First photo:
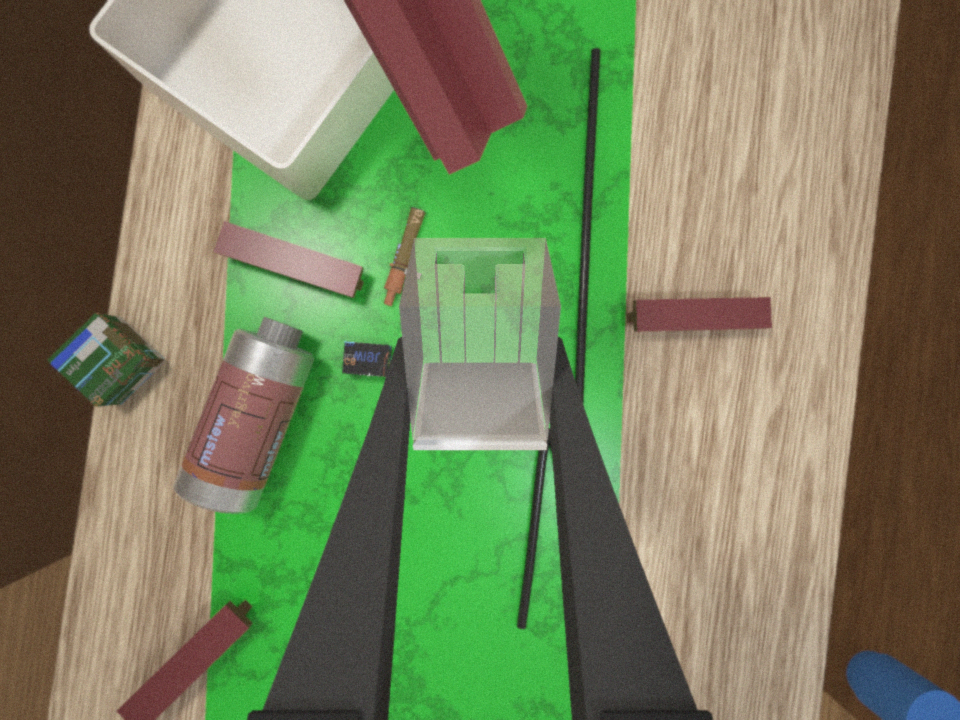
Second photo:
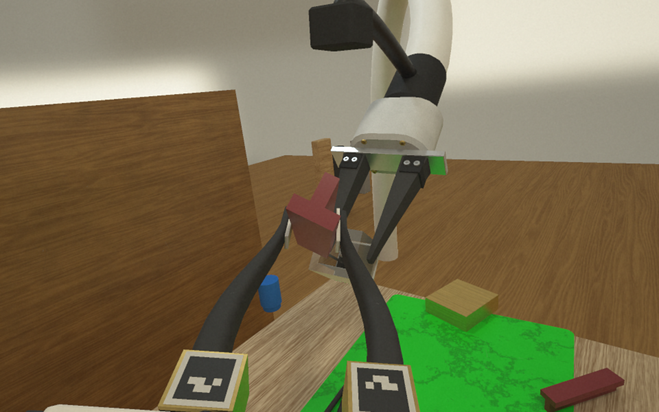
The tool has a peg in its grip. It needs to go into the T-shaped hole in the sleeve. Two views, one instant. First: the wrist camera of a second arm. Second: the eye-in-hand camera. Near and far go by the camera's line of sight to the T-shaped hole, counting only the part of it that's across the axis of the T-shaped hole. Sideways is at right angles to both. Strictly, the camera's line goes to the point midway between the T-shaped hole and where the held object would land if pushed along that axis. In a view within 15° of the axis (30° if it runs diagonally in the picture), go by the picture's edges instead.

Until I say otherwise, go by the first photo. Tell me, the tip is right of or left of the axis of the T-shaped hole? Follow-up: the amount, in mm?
1.1 mm left

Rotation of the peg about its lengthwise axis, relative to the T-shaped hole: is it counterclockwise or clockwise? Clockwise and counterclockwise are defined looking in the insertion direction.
Clockwise

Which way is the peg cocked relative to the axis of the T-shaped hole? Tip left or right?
Right

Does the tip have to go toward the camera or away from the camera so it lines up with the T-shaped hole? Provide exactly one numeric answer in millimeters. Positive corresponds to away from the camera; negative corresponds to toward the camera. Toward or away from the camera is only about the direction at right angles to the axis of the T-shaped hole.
+2.1

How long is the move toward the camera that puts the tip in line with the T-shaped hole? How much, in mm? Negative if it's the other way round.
-2.1

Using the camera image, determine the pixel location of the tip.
(474, 146)

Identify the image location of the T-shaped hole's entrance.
(480, 268)

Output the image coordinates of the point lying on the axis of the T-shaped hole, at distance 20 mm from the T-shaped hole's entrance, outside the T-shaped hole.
(480, 181)

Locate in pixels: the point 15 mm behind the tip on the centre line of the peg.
(435, 70)

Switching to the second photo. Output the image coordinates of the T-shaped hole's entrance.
(335, 250)

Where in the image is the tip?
(319, 236)

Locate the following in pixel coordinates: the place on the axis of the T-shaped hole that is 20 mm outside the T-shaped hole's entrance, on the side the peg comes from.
(322, 242)

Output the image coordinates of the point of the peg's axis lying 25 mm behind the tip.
(319, 229)

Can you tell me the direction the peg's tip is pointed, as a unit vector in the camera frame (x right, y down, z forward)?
[-0.03, 0.25, 0.97]

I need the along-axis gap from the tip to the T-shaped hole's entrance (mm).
27.7

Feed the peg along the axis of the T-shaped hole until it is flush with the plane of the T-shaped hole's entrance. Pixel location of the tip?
(337, 247)

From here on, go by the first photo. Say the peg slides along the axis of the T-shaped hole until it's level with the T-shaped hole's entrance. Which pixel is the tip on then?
(475, 273)

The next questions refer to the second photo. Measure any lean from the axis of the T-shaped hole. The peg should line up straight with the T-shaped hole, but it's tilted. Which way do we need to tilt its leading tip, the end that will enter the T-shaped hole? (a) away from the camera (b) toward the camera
b

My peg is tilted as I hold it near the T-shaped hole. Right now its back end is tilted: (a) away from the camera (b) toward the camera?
b

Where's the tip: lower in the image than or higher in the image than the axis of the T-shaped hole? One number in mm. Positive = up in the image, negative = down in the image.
+2.4
